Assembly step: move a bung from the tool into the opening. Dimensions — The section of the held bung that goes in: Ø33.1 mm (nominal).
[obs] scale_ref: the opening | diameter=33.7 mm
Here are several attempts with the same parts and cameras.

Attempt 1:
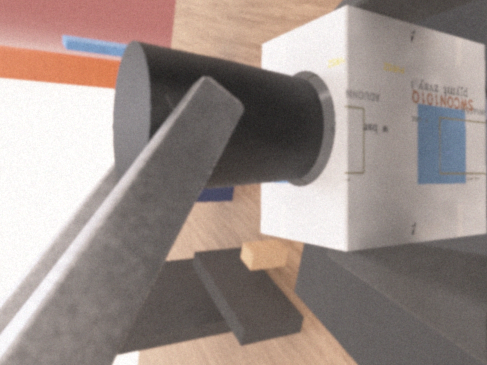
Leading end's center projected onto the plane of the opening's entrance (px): (299, 129)
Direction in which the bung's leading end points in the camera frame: [0.81, 0.02, 0.58]
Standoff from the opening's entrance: 2.0 mm

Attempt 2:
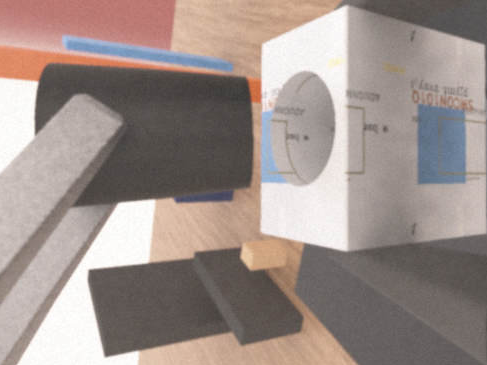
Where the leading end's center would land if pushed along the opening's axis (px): (300, 136)
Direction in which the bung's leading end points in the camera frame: [0.96, -0.03, 0.26]
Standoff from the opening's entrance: 17.4 mm

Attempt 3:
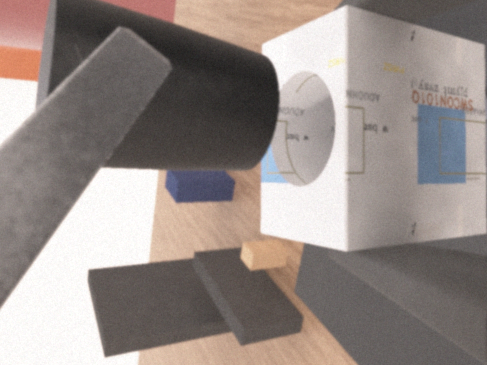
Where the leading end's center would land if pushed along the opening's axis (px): (313, 118)
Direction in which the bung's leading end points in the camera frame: [0.81, 0.09, 0.57]
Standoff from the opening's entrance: 19.9 mm

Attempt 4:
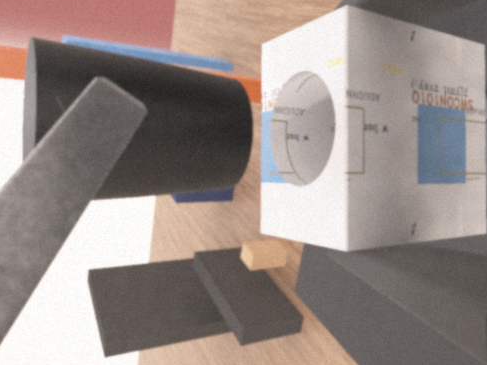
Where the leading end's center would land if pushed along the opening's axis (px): (293, 137)
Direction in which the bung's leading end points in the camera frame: [0.80, 0.02, 0.59]
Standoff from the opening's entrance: 21.5 mm
